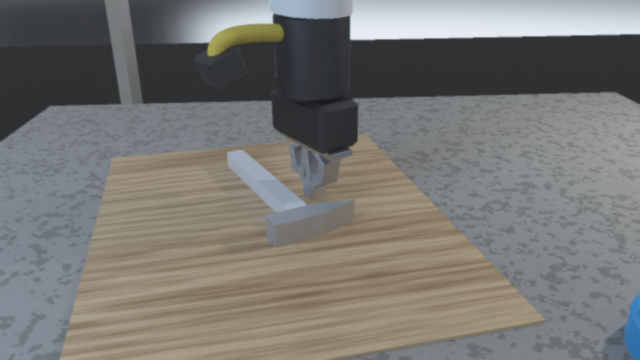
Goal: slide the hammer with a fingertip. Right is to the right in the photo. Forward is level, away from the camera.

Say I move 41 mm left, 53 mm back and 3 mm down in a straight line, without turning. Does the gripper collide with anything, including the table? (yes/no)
yes
